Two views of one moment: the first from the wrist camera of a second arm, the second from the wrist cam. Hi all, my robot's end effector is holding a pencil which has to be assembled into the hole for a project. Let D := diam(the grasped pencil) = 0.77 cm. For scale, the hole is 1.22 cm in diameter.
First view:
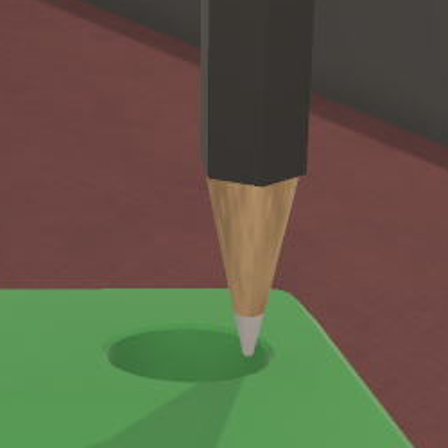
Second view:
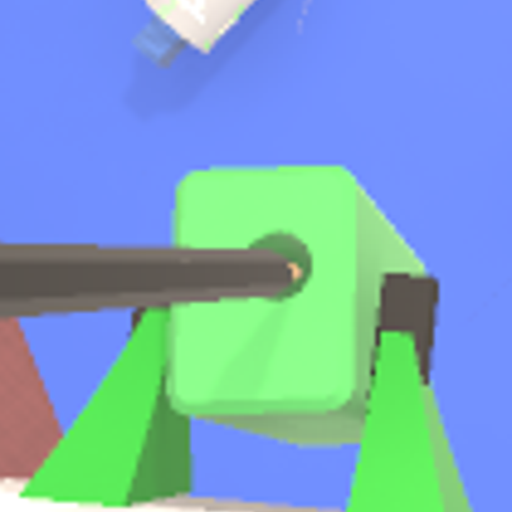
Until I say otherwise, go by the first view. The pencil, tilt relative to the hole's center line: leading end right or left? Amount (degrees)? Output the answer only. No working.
right, 2 degrees

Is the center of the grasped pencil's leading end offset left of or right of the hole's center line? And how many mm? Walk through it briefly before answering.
Leading end at (248, 353), hole at (188, 350)
Gap along the axis ≈ 0.2 mm
Pushed straight in, it lands at (247, 355)
Its miss has a component of 59.1 px right
Scale that way ≈ 13.46 px/mm
Offset = 59.1 / 13.46 = 4.4 mm
Answer: right, 4.4 mm

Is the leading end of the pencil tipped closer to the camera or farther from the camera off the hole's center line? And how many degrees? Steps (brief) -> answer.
If it were straight, the pencil would be seen about 70° from end-on
It's seen about 58° from end-on
Its tail end leans 70 - 58 = 12° closer to the camera, so its leading end points farther from the camera
Answer: farther, 12 degrees

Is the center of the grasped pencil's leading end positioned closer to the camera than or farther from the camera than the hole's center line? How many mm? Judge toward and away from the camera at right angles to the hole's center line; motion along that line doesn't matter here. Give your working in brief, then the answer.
The first view: leading end at (248, 353), hole at (188, 350)
The second view: leading end at (300, 272), hole at (276, 265)
Let g be the gap along the axis, d the offset away from the first view's camera, and s the offset to the right in the first view
s ≈ 4.4 mm
In the first view it looks -0.1 mm out along the axis: 0.94 g + 0.33 d - 0.01 s = -0.1
In the second view it looks -1.6 mm across the axis (down is positive): -0.88 d - 0.48 s = -1.6
Solving: g = 0.1 mm, d = -0.6 mm
Answer: closer, 0.6 mm
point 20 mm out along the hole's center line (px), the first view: (199, 81)
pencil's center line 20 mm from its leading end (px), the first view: (254, 94)
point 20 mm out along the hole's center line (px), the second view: (242, 240)
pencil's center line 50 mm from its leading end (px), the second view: (183, 275)
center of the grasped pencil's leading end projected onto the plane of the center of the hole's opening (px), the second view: (300, 272)

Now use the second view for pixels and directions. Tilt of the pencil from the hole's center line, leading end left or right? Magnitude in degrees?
right, 3 degrees

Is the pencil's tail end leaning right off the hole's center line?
no
